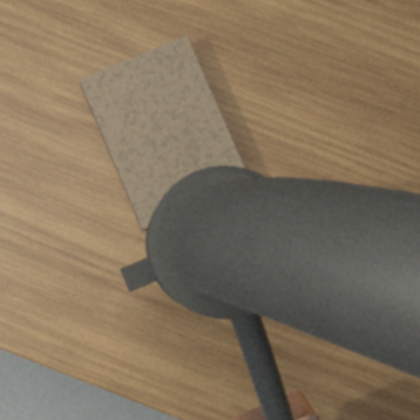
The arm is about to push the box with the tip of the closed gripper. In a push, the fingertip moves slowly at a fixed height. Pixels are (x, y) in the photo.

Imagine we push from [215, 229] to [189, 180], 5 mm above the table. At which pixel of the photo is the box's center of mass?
[163, 134]

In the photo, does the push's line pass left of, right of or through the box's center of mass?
Through it

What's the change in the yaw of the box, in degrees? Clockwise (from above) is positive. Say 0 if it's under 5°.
0
